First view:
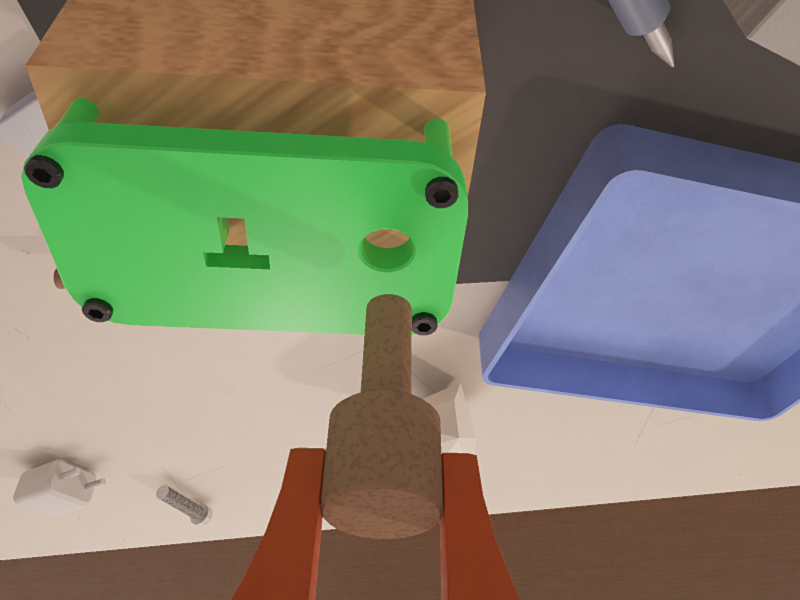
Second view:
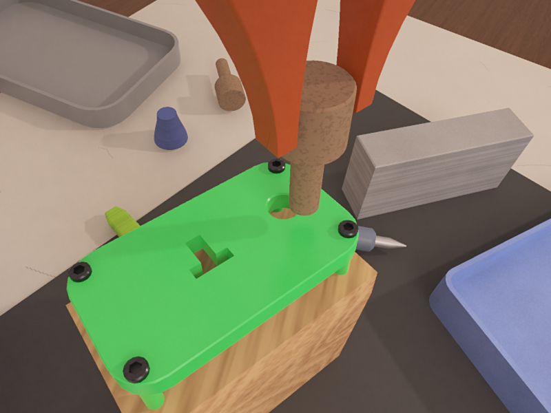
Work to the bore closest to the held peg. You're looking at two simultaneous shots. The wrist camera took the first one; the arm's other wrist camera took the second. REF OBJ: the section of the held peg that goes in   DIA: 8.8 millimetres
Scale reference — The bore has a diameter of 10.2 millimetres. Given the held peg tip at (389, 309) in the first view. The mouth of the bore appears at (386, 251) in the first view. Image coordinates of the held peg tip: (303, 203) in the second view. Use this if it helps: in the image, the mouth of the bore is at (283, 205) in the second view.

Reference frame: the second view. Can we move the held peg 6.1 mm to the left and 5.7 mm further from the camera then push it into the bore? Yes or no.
No. Tilt the held peg's rear end 2 deg further from the camera, pivoting on its leading end. Then make that move, and slide it straight in.
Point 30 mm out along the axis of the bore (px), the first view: (384, 375)
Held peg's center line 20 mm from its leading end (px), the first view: (385, 396)
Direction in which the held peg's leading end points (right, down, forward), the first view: [0.02, -0.74, 0.67]
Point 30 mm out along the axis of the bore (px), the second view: (284, 129)
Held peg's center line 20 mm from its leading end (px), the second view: (308, 154)
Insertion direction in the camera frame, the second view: [0.01, 0.66, 0.75]
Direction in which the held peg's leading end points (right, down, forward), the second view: [0.00, 0.63, 0.78]
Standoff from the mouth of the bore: 7.5 mm
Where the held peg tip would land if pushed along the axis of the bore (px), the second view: (302, 220)
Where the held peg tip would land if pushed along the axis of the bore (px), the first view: (389, 282)
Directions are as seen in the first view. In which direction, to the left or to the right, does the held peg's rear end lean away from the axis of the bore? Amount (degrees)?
1 deg left
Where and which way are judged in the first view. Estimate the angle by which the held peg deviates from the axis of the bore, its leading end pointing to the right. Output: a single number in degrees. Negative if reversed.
1
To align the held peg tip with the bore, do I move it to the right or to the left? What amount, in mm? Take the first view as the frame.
0.6 mm left
